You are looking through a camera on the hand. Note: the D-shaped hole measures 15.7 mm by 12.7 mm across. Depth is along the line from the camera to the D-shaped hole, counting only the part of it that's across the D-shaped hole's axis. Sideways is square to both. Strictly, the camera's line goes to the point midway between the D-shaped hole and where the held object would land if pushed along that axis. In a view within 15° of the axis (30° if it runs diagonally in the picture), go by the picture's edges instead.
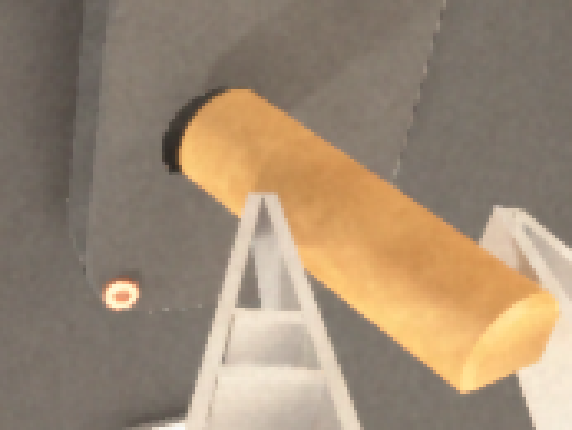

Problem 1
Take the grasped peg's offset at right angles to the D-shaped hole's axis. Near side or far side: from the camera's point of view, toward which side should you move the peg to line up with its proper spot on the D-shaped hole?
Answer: Far side
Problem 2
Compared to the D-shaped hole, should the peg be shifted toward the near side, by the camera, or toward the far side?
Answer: Toward the far side, 3 mm.
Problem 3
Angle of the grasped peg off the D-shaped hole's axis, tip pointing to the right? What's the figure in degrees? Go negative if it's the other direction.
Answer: -18
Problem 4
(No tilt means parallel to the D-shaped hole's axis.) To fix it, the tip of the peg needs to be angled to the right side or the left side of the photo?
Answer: It needs to be angled to the right side.
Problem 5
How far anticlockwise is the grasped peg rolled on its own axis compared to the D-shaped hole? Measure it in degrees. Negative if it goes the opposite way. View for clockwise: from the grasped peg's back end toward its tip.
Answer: -2
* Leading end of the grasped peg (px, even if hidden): (218, 134)
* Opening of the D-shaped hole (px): (220, 140)
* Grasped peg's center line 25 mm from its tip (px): (350, 230)
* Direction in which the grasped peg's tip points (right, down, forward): [-0.51, -0.56, 0.66]
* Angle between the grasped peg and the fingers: 31°
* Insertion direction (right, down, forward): [-0.17, -0.65, 0.74]
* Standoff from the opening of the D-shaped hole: 3 mm
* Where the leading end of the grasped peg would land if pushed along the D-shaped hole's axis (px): (211, 121)
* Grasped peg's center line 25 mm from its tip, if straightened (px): (283, 249)
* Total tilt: 21°
